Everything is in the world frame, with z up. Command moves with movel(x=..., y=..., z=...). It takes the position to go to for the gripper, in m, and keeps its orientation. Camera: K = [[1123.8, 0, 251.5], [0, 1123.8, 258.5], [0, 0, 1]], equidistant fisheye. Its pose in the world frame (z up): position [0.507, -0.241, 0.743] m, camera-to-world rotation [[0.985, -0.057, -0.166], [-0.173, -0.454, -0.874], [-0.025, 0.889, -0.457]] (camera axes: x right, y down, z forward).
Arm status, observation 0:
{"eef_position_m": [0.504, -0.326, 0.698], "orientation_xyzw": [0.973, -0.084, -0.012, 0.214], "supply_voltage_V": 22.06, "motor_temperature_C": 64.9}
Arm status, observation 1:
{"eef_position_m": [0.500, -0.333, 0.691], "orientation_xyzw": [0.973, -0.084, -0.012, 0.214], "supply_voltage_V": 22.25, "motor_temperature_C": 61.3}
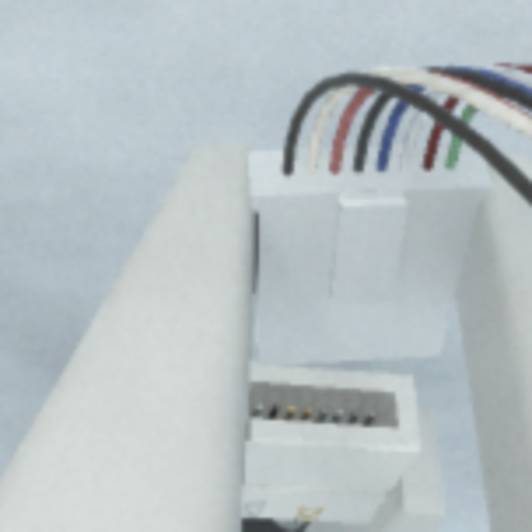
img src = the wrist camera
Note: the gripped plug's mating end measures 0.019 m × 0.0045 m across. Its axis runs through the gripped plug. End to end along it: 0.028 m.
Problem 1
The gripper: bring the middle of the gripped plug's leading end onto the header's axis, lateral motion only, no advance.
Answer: movel(x=0.501, y=-0.334, z=0.688)

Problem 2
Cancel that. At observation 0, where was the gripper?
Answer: [0.504, -0.326, 0.698]
